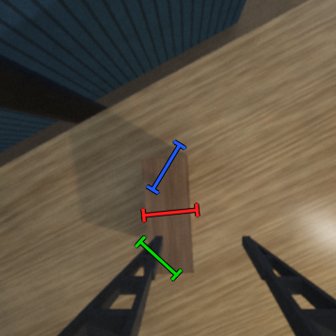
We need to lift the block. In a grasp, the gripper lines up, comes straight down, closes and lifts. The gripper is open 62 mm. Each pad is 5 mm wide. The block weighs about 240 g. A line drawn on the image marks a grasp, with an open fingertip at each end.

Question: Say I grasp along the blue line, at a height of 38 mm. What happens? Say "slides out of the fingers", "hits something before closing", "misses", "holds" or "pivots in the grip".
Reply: hits something before closing
